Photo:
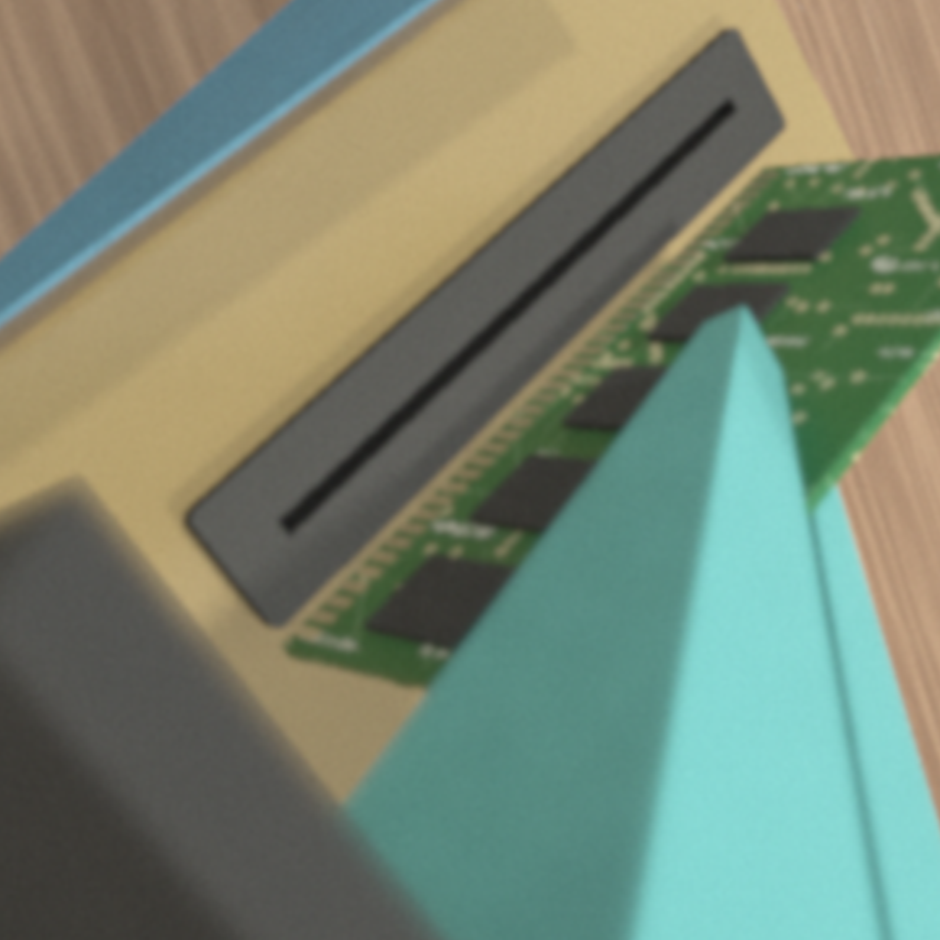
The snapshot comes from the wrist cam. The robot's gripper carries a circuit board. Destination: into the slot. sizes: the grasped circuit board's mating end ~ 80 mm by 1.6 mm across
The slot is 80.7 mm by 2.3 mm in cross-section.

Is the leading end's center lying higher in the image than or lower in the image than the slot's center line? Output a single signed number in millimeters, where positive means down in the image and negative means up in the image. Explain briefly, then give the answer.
Leading end at (558, 378), slot at (535, 290)
Gap along the axis ≈ 15.7 mm
Pushed straight in, it lands at (472, 375)
Its miss has a component of 85.7 px down in the image
Scale that way ≈ 8.73 px/mm
Offset = 85.7 / 8.73 = 9.8 mm
So: +9.8
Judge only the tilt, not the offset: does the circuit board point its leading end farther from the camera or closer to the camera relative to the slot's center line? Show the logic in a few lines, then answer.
Leading end at (558, 378)
30 mm back along its center line: (763, 387)
If it were straight, that would be at (755, 385)
The difference has a component of 8.5 px farther from the camera
At about 7.62 px/mm, that's 8.5 / 7.62 = 1.1 mm
Its rear end leans asin(1.1 / 30) = 2° that way, so its leading end points closer to the camera
So: Closer
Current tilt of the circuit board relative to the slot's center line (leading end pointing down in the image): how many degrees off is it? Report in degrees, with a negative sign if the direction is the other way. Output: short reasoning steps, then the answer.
Leading end at (558, 378)
30 mm back along its center line: (763, 387)
If it were straight, that would be at (755, 385)
The difference has a component of 2.4 px down in the image
At about 10.67 px/mm, that's 2.4 / 10.67 = 0.2 mm
Its rear end leans asin(0.2 / 30) = 0° that way
So: 0
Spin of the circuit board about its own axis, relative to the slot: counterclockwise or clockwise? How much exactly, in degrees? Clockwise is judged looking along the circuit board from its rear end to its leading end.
Clockwise, 1°
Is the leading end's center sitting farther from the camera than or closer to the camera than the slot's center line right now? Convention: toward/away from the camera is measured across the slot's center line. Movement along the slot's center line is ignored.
Closer
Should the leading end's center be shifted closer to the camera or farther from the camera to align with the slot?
Farther
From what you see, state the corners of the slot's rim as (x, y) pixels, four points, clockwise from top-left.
(285, 513), (724, 100), (732, 115), (297, 530)
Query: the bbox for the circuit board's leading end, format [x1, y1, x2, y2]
[293, 175, 760, 643]
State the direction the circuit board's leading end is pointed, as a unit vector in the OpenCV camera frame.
[-0.74, 0.02, 0.67]
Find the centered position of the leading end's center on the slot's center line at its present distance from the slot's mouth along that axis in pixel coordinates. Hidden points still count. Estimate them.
(622, 288)
